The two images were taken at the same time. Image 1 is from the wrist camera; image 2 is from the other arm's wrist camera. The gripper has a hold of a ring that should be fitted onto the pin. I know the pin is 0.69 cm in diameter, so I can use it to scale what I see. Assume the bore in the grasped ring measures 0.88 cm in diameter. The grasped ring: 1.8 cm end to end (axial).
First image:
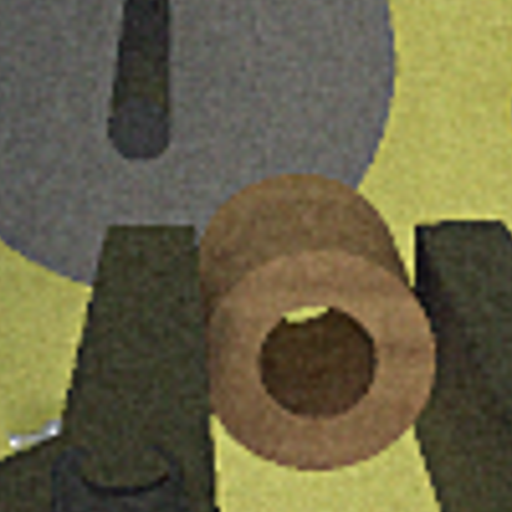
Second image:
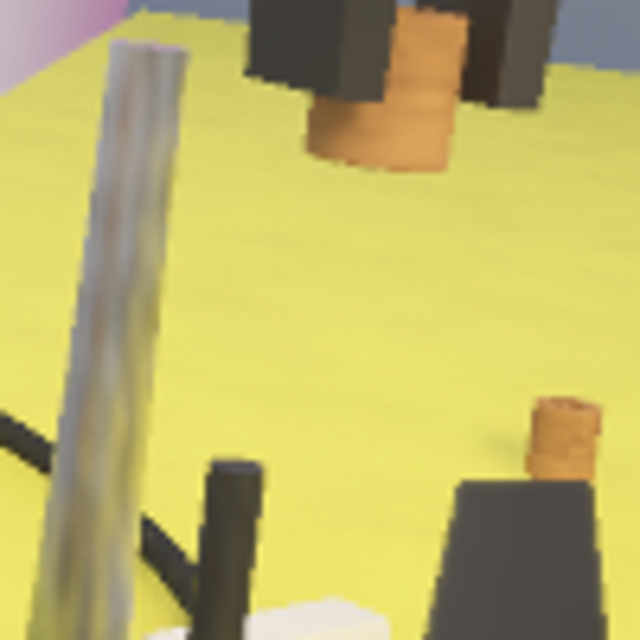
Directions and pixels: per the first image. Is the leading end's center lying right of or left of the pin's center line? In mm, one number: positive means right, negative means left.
+13.6
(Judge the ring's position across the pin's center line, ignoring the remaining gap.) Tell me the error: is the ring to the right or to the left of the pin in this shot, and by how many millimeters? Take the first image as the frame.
To the right, 13.6 millimeters
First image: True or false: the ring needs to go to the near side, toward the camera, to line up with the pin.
True
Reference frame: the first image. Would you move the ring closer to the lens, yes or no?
Yes
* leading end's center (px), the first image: (296, 270)
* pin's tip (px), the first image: (140, 130)
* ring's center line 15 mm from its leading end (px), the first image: (313, 344)
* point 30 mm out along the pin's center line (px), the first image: (134, 229)
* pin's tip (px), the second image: (237, 465)
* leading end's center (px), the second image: (375, 161)
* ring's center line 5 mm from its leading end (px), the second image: (381, 119)
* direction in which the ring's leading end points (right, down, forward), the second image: [-0.14, 0.99, 0.07]
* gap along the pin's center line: 36.2 mm
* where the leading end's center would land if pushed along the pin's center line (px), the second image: (336, 460)
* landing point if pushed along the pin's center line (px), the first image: (270, 142)
